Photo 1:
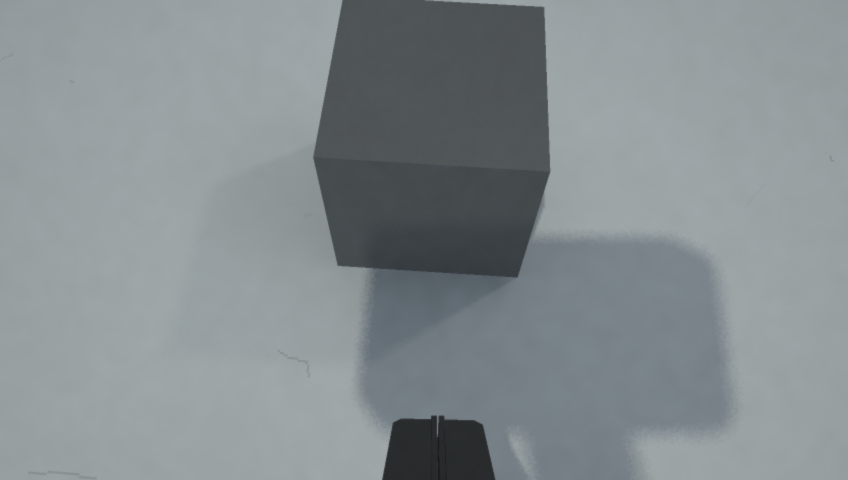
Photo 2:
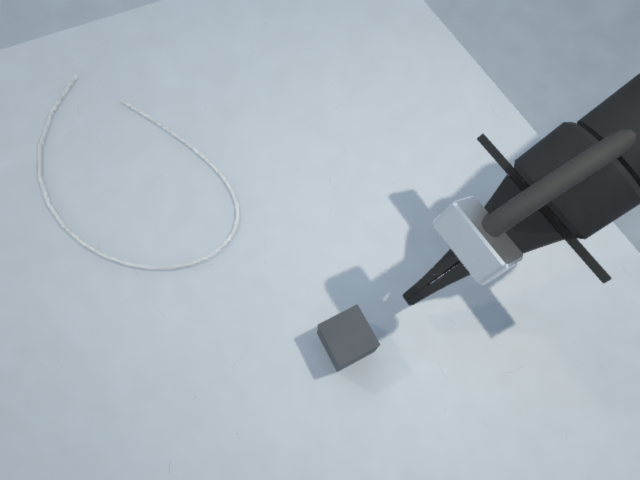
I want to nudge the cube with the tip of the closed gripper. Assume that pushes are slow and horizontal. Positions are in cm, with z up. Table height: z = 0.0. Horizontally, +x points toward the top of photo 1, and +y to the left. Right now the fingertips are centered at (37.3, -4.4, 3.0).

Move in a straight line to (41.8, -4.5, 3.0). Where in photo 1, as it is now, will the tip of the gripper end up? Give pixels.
(437, 160)

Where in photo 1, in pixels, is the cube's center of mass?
(434, 143)

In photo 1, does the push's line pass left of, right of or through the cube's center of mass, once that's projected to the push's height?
Through it

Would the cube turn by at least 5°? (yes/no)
no

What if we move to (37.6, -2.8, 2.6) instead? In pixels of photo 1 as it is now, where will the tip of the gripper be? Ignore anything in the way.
(319, 425)

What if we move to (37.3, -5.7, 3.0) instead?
(530, 437)

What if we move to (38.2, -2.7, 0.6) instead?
(331, 416)

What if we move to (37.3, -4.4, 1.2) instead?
(433, 463)

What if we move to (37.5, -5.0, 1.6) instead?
(468, 444)

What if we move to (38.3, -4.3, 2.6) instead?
(424, 376)
